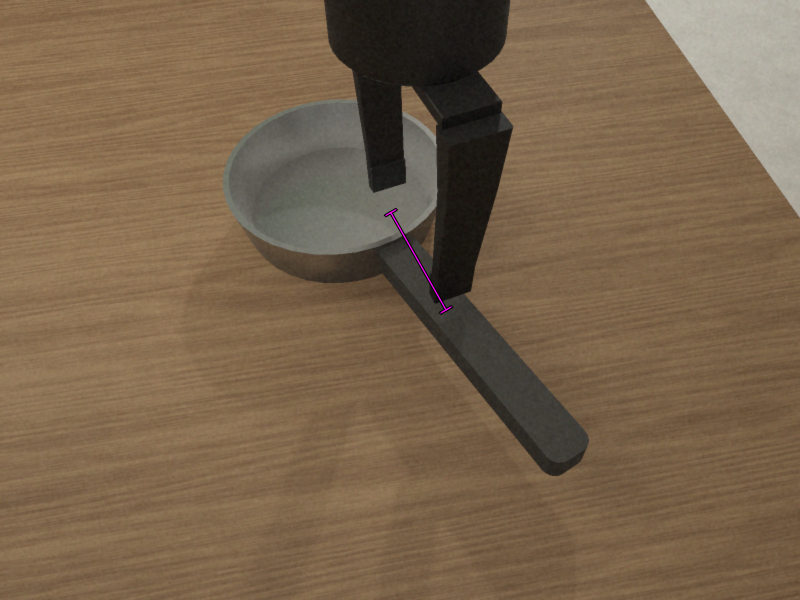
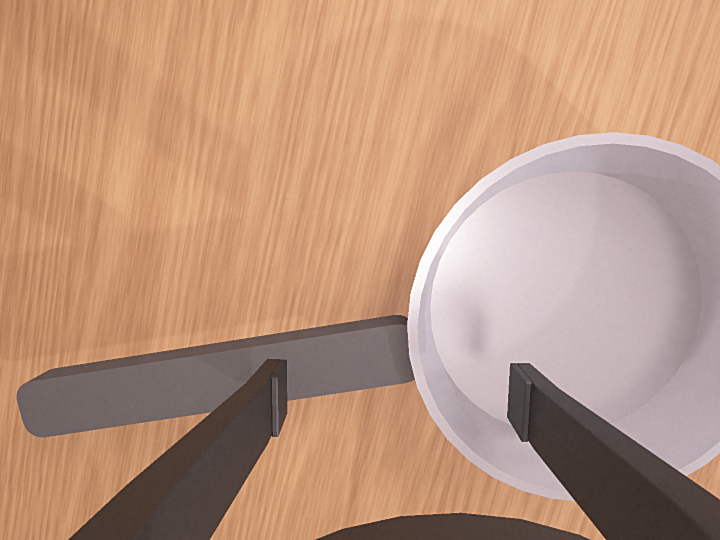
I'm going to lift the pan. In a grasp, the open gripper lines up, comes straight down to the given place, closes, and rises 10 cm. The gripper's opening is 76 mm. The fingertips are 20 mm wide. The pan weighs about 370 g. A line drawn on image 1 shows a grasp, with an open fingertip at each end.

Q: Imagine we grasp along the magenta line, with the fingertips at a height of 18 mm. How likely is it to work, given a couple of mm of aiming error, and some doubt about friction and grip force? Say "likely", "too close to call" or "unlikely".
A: unlikely
